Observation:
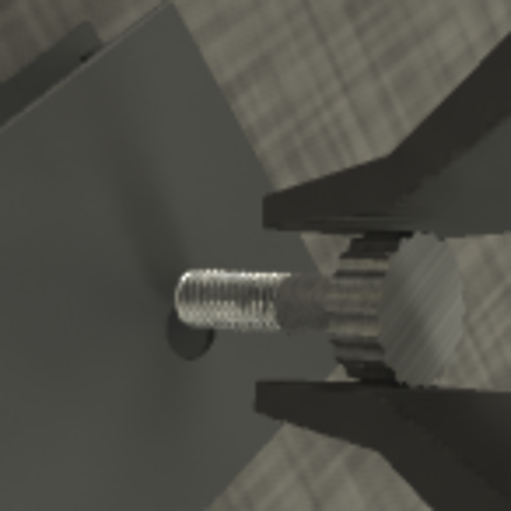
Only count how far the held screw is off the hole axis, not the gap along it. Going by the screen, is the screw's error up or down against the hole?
The error is up on the screen.

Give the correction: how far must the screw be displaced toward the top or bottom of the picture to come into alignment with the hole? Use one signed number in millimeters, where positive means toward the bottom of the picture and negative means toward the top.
+4 mm

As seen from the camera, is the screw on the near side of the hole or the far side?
near

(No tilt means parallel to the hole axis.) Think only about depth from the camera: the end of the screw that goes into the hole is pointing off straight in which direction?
Toward the camera

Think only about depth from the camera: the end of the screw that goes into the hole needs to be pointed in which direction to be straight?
Away from the camera
